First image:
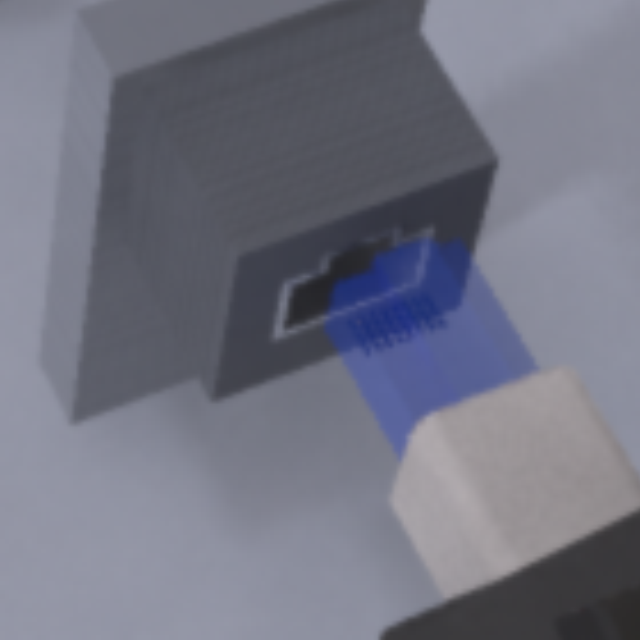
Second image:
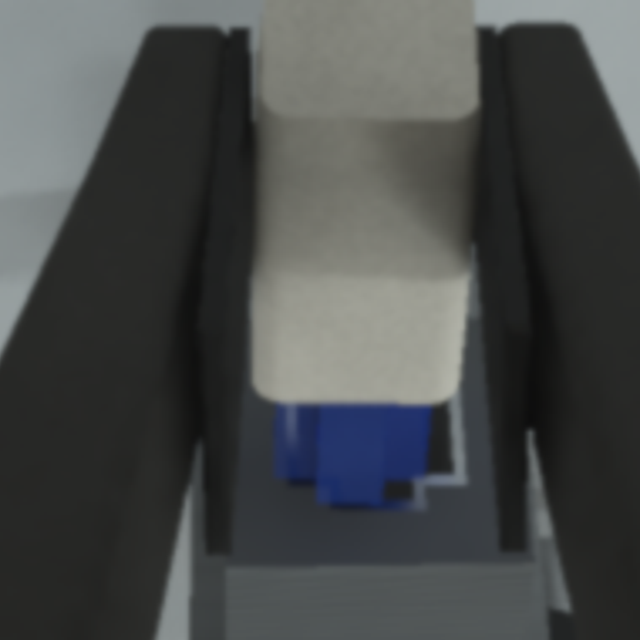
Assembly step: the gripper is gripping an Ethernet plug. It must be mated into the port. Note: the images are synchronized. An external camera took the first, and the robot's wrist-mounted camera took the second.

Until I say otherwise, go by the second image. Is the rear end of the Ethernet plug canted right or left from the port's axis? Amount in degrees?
left, 0.3°

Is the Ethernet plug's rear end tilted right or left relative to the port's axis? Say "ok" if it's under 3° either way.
ok

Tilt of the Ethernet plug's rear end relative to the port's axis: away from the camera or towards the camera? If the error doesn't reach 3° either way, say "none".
none

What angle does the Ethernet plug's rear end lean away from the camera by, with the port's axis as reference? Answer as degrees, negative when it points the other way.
+0.3

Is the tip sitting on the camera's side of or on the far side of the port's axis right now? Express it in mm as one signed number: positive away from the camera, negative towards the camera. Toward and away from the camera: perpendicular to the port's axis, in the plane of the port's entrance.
-2

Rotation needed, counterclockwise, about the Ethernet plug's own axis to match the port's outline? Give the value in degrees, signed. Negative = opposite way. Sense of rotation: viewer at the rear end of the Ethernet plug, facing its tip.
+1.9
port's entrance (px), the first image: [353, 283]
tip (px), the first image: [390, 280]
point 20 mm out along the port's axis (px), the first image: [469, 483]
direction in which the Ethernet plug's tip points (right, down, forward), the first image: [-0.44, -0.72, 0.54]
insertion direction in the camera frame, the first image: [-0.43, -0.72, 0.54]
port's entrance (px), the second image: [374, 437]
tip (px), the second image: [349, 445]
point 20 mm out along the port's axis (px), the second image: [386, 283]
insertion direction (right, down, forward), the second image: [-0.05, 0.72, 0.70]
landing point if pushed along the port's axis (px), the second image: [348, 459]
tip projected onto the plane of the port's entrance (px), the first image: [379, 261]
